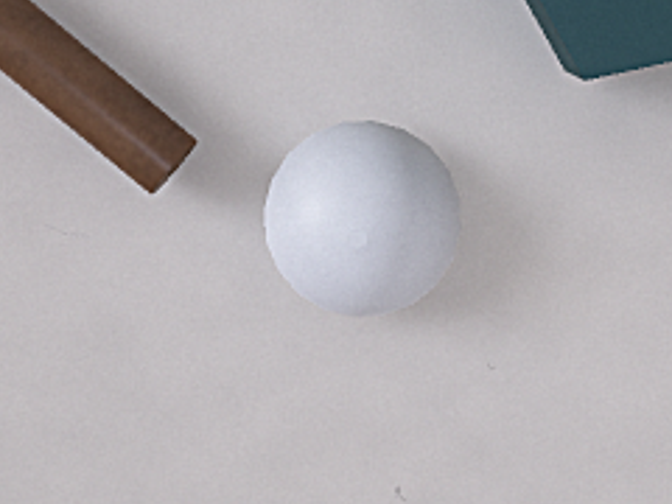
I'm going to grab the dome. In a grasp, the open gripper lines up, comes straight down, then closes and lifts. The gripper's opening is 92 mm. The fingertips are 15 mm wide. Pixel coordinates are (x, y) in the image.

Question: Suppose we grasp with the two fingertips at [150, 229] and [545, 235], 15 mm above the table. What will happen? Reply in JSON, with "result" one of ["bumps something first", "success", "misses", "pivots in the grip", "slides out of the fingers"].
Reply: {"result": "slides out of the fingers"}
